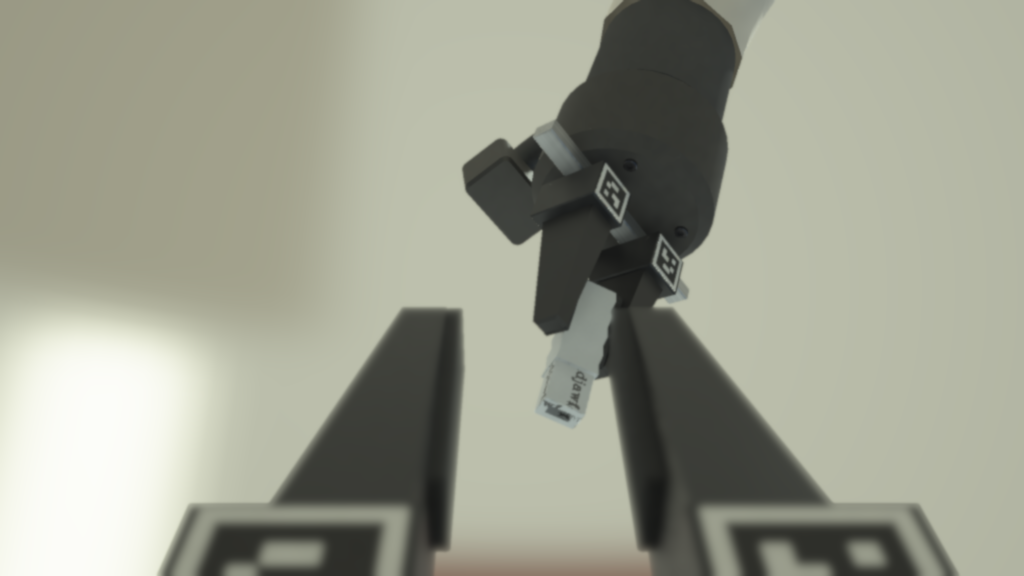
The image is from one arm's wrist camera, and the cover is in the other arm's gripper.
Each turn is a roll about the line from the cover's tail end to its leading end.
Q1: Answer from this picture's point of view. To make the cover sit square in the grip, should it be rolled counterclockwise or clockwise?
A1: clockwise

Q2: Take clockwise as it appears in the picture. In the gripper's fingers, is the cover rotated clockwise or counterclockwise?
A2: counterclockwise
